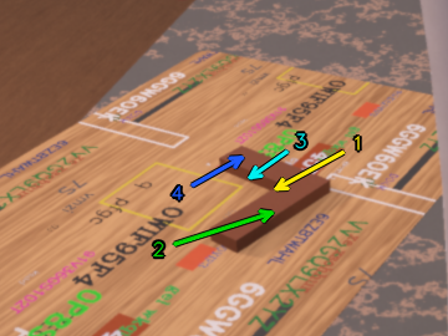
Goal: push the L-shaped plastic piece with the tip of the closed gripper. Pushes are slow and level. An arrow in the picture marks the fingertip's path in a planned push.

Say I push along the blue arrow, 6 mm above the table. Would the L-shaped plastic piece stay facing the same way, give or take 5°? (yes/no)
no
